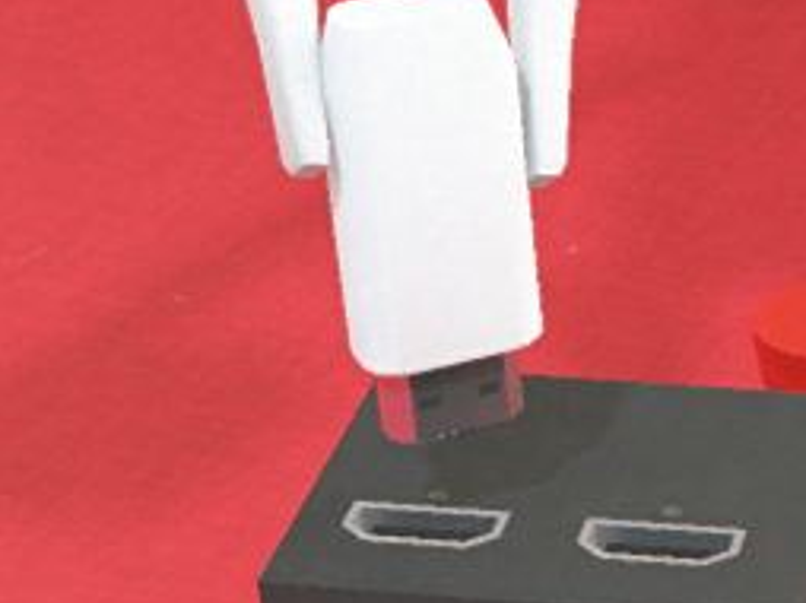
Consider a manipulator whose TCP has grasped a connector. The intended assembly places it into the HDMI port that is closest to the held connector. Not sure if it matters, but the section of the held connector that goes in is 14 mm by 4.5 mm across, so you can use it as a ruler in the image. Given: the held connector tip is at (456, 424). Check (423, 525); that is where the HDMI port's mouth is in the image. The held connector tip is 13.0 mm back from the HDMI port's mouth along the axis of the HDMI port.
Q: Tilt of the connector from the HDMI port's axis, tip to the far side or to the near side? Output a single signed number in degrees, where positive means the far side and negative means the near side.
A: -2

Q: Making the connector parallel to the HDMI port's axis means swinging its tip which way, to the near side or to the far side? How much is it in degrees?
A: far side, 2°

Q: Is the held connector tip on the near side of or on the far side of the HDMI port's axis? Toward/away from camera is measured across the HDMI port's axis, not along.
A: near side

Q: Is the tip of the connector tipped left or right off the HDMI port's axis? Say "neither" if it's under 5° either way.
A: neither

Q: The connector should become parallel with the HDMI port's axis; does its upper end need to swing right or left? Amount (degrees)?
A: right, 1°

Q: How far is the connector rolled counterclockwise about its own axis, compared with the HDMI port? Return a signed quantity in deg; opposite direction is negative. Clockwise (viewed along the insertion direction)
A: 34

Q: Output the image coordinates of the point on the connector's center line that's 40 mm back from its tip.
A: (411, 47)

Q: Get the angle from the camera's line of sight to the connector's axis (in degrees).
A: 62°

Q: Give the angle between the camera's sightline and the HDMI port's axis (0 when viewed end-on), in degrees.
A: 58°

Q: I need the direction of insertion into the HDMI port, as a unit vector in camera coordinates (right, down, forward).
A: [0.02, 0.83, 0.55]

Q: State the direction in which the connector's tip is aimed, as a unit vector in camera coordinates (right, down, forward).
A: [0.04, 0.85, 0.52]

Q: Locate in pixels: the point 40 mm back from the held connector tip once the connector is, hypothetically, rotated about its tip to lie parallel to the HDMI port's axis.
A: (419, 53)

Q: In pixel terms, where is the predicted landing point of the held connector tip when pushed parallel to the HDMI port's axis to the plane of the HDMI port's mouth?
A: (467, 533)
